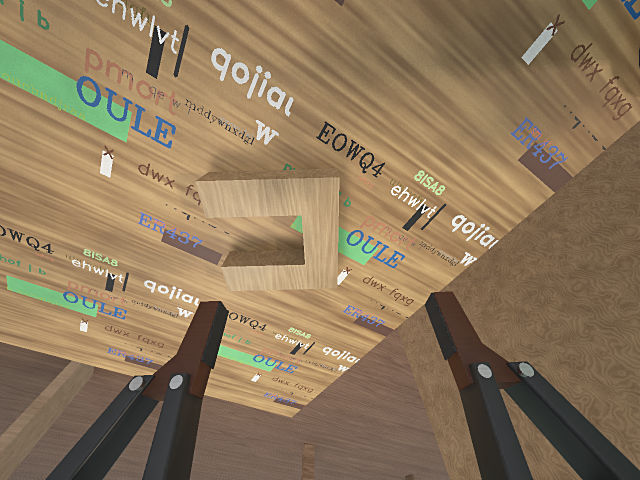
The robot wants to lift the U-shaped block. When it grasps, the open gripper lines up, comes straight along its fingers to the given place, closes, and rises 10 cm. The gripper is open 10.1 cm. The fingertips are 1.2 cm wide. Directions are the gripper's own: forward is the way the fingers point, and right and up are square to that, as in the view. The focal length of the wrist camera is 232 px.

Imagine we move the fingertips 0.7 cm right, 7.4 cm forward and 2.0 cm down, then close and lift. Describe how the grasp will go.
It's held firmly, and lifts cleanly.
